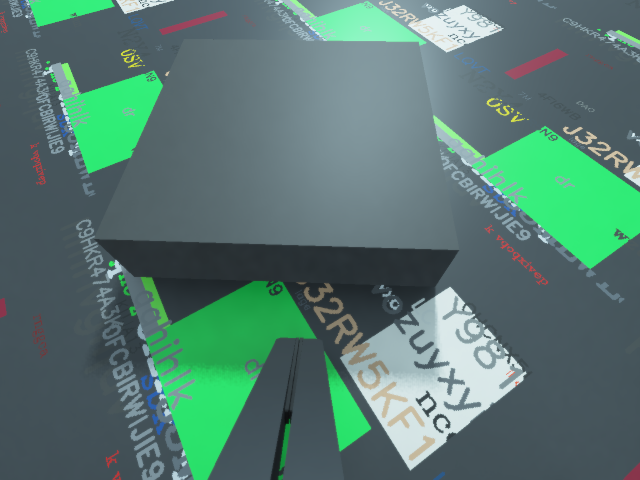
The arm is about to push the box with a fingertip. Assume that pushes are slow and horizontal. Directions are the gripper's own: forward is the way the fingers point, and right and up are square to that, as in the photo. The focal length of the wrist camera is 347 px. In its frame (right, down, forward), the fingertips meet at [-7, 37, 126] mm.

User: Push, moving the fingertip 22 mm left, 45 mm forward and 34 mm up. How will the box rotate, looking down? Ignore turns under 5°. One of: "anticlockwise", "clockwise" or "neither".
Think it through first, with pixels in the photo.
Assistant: The push goes from [299, 343] to [260, 214].
In the photo, it goes mostly up.
The center of mass is at [292, 145]. Projected to the push's height, it's at [293, 153].
The push's line passes left of the center of mass.
Pushing up, left of the center of mass, turns it clockwise.
Answer: clockwise

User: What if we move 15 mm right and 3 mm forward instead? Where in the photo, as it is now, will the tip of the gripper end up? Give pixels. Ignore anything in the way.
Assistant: [341, 338]
